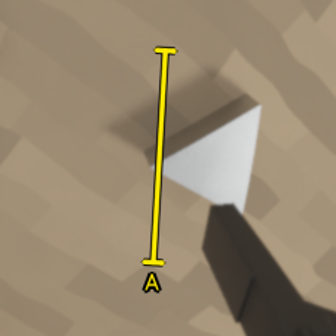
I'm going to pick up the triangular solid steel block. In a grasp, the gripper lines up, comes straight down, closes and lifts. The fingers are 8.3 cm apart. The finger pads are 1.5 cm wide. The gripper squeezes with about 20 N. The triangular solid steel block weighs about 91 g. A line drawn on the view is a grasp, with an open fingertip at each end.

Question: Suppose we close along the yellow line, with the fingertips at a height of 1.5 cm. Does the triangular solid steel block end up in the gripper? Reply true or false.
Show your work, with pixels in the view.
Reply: Open fingertips: (165, 50) and (153, 262)
Way in: clear.
Between the pads: nothing. They close 0.3 cm short of it.
Answer: false
